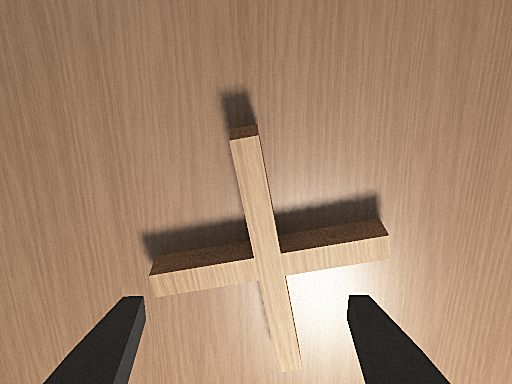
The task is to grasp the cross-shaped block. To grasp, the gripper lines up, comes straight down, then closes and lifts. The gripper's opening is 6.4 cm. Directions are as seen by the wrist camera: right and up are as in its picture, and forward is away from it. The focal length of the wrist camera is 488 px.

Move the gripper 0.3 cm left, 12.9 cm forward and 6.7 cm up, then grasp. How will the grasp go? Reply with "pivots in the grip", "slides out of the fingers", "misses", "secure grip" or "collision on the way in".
secure grip
